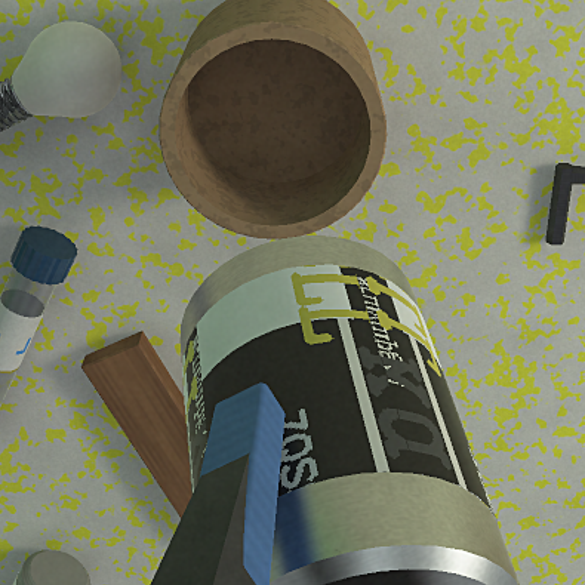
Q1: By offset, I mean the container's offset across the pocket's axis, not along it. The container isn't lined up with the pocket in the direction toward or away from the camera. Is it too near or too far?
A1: Too far
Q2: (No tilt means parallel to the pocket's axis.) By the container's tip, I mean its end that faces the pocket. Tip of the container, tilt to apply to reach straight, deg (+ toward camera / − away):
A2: -14°
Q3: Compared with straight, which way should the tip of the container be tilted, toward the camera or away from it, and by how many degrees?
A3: Away from the camera, 14°
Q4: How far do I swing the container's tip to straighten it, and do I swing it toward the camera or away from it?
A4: 14°, away from the camera
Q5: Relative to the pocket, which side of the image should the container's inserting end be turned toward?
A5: Right
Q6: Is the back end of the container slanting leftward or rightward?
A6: It slants rightward.
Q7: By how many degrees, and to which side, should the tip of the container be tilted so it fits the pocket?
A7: 9° to the right
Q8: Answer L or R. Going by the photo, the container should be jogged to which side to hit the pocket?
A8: L
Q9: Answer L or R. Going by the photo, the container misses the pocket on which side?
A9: R
